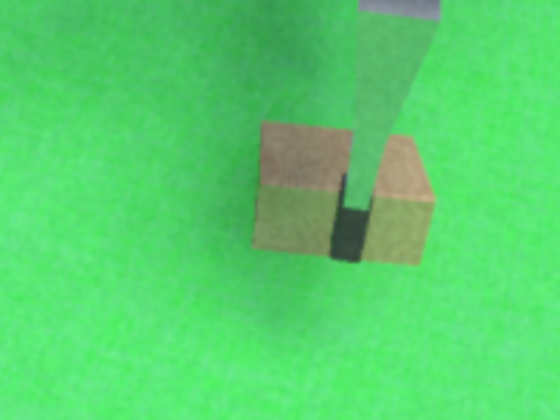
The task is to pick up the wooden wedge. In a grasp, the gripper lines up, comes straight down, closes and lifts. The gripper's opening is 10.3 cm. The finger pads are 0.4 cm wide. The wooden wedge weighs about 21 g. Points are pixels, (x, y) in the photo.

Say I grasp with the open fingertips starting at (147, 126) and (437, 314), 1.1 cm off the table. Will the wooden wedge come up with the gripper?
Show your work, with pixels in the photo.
Way in: clear.
The fingers overlap it by 1.4 cm from their tips.
They meet a corner or a slope.
That's too steep for friction to hold.
Answer: No.
